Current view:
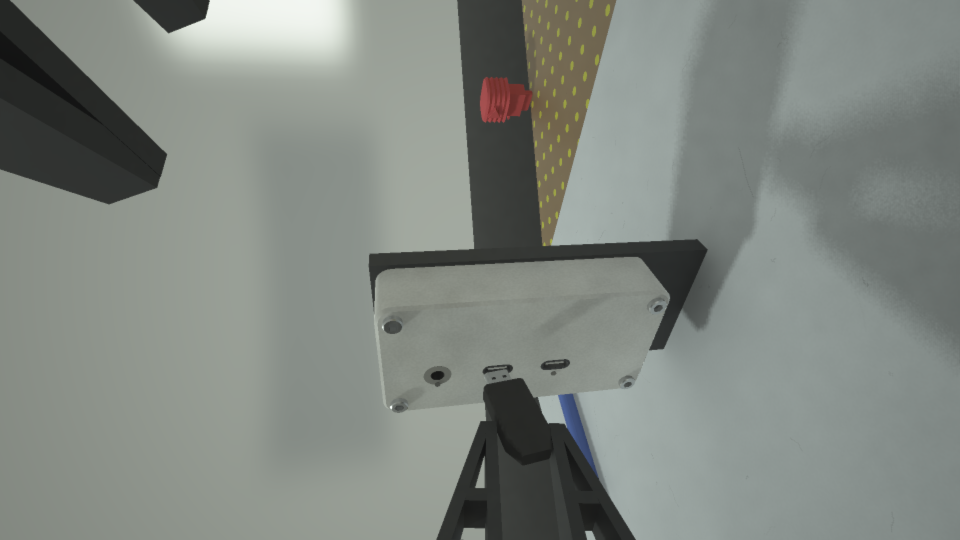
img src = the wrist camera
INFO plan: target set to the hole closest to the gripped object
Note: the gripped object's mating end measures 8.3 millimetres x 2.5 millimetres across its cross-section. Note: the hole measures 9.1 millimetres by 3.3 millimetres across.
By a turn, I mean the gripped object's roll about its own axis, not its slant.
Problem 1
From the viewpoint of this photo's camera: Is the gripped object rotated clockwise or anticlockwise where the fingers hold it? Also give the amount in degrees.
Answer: 0°
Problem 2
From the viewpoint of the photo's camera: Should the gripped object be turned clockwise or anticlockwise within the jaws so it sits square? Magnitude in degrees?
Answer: 0°
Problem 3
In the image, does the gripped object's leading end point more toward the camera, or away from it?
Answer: away
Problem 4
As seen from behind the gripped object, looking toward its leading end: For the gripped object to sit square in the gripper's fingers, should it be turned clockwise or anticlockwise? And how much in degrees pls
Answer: 0°
